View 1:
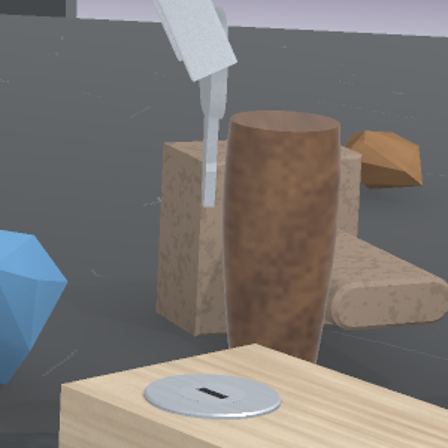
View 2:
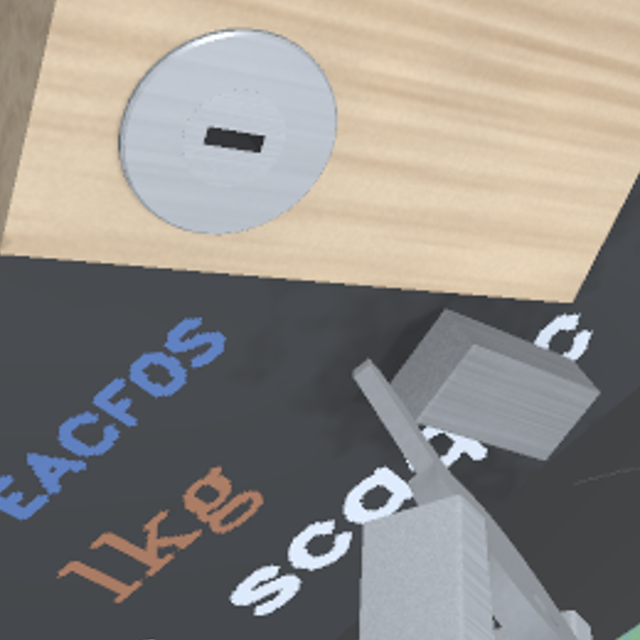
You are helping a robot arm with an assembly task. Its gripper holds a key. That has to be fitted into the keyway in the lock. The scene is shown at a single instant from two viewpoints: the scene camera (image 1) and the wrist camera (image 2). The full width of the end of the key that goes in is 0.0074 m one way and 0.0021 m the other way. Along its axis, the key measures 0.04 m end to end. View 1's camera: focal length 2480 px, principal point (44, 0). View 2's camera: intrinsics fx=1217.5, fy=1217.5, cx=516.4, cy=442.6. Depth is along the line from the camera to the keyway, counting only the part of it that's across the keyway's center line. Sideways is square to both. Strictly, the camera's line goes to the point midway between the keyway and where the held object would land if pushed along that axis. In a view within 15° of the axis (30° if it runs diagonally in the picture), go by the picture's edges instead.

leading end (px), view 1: (208, 205)
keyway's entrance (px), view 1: (212, 393)
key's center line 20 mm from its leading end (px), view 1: (211, 108)
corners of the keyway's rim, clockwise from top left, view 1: (195, 389), (203, 387), (230, 397), (221, 399)
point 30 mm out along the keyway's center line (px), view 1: (219, 250)
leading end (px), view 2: (365, 369)
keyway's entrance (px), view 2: (234, 139)
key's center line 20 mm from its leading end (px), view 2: (451, 499)
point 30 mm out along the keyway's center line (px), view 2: (331, 275)
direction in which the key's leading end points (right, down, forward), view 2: [-0.49, -0.67, 0.55]
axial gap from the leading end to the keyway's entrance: 40.1 mm
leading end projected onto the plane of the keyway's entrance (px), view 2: (234, 177)
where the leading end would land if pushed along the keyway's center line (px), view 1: (199, 399)
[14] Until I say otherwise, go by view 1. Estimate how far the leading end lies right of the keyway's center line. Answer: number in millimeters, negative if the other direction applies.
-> -2.6
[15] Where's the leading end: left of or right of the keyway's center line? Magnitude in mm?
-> 2.6 mm left
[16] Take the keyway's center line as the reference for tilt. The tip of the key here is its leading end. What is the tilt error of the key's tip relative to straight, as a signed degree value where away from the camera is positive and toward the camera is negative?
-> +3°
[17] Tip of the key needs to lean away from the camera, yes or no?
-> No
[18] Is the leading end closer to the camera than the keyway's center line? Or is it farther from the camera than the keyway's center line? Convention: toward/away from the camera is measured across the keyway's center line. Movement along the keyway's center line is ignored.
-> closer
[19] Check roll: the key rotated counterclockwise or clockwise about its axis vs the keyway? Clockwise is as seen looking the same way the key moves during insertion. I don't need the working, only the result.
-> clockwise
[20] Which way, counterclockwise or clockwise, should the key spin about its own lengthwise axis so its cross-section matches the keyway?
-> counterclockwise
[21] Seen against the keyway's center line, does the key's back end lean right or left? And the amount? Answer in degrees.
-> 1° left
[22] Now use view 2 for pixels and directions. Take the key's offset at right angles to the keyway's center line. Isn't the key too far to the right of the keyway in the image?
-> No
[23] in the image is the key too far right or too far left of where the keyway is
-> too far left
